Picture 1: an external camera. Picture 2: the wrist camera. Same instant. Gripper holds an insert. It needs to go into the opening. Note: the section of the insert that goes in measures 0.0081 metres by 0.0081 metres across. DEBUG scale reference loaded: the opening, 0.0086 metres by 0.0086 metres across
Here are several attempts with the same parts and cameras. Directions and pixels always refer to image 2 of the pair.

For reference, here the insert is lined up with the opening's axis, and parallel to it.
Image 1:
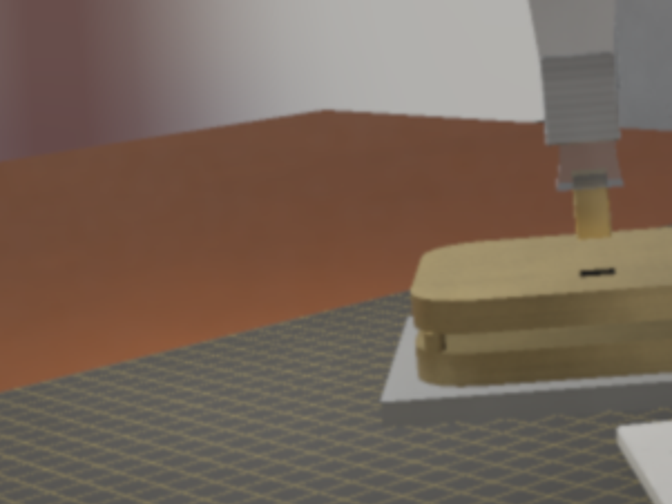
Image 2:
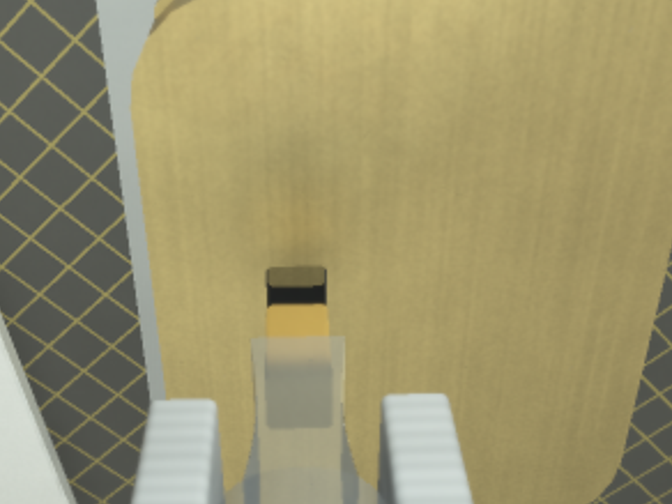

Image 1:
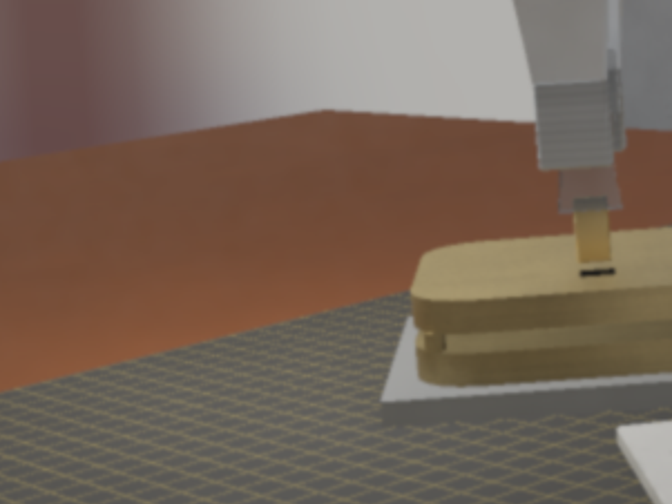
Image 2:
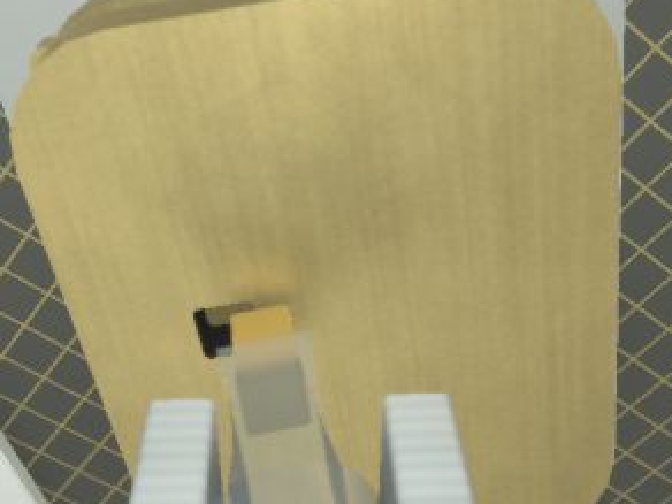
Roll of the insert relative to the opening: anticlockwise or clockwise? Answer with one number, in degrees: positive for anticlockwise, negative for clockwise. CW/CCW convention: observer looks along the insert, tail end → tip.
-1.9

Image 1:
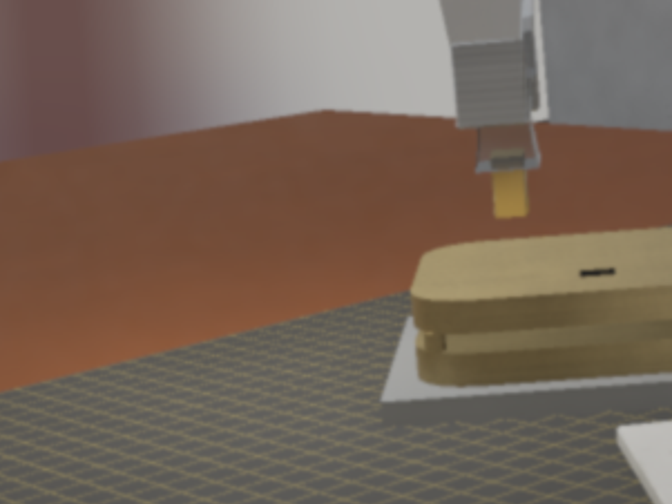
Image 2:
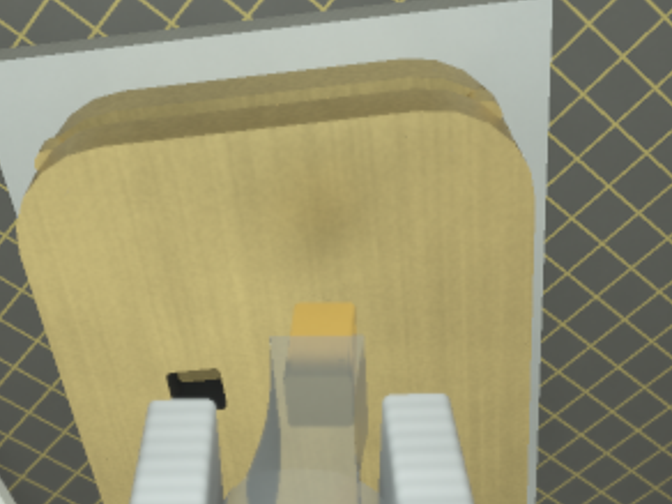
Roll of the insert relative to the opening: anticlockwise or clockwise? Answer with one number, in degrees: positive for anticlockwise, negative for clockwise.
-2.3

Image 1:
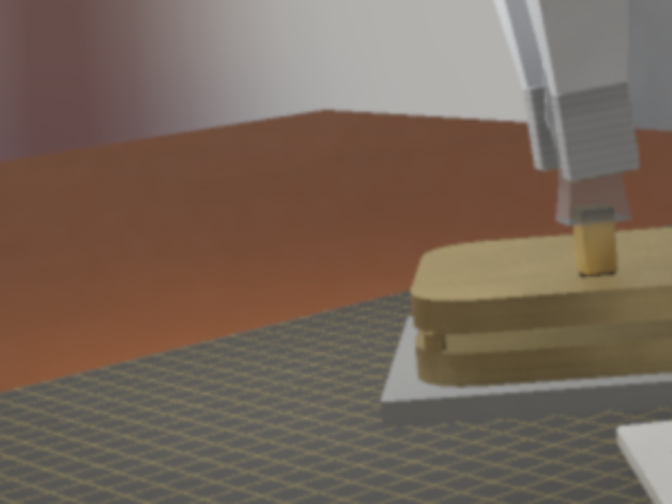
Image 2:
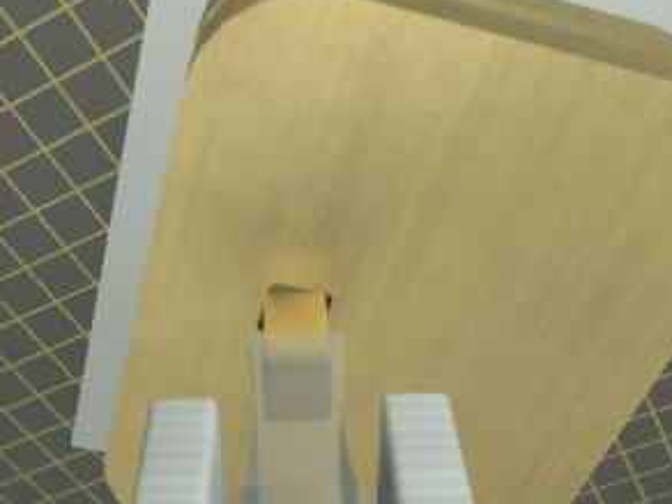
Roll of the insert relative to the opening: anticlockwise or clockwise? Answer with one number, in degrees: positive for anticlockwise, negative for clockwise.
16.0

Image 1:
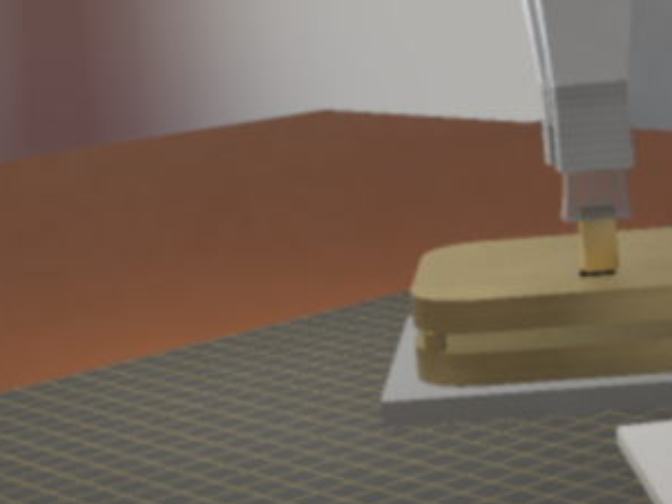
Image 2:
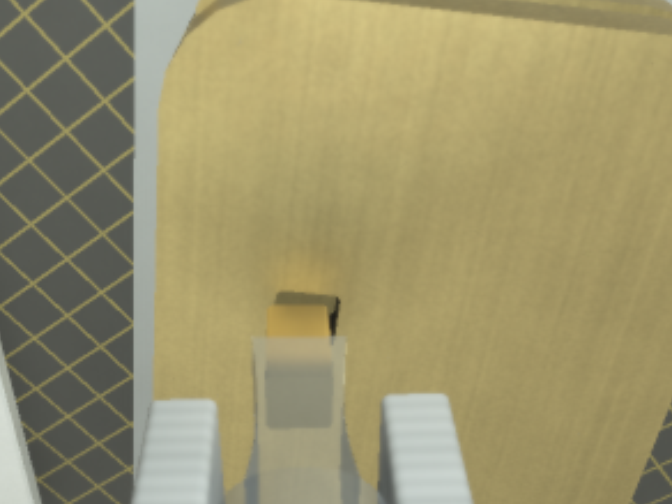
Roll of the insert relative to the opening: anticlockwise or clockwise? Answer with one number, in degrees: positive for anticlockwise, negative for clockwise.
5.4
